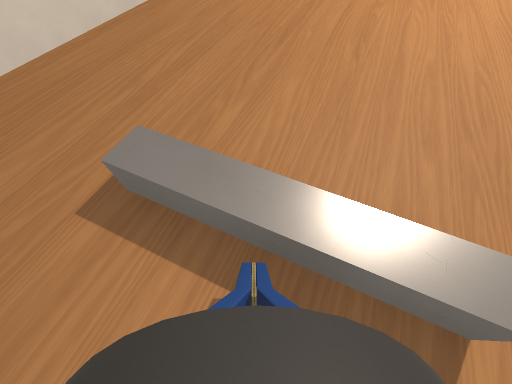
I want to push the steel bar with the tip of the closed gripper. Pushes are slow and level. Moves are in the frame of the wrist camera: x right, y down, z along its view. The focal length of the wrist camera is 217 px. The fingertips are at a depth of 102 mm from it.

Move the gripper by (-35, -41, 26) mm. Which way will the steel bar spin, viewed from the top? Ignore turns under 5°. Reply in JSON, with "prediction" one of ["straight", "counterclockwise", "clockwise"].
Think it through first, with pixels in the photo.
The push goes from (253, 284) to (194, 195).
In the photo, it goes mostly up.
The center of mass is at (281, 217).
The push's line passes left of the center of mass.
Pushing up, left of the center of mass, turns it clockwise.
Answer: {"prediction": "clockwise"}
